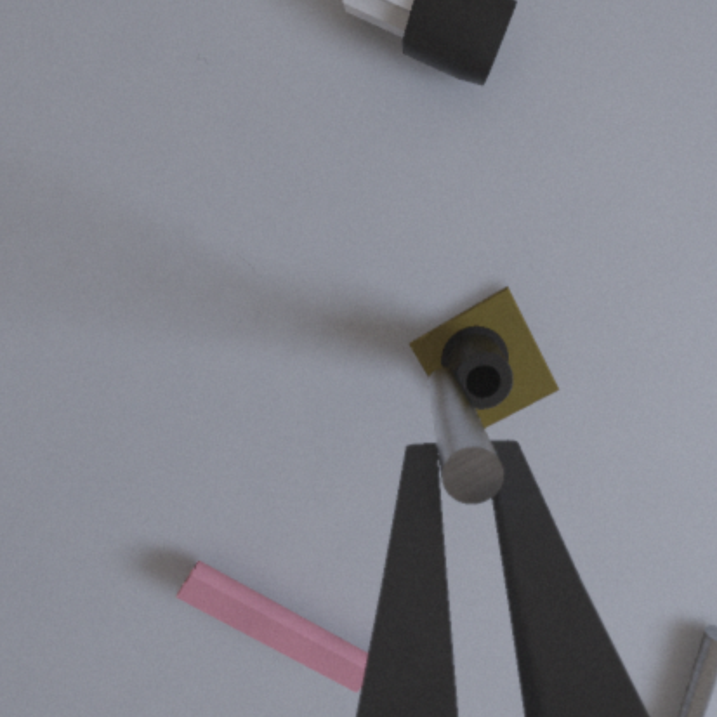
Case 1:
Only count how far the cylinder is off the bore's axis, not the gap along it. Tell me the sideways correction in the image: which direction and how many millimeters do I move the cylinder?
Right, 9.4 mm
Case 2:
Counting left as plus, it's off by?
9.4 mm
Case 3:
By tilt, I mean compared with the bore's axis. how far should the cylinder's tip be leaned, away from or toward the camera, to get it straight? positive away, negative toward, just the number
-7°
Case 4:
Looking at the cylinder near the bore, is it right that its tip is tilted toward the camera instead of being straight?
No
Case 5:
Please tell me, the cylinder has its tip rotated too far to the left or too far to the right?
Too far to the left.
